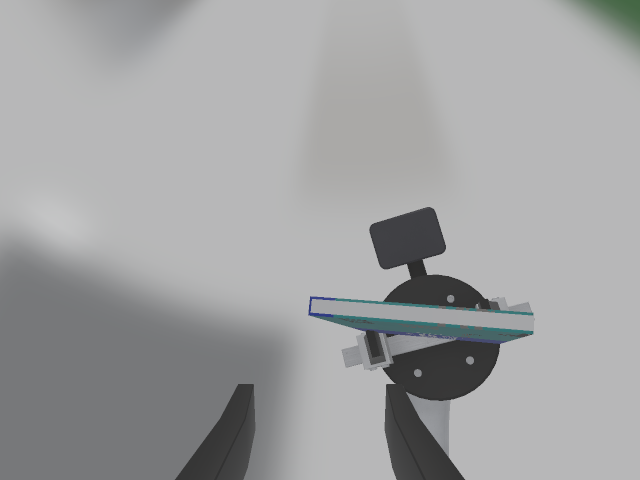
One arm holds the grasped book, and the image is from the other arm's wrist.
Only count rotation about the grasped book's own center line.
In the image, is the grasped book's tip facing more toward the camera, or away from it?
Toward
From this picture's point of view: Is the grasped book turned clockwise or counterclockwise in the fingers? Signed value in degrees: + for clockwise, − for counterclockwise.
+19
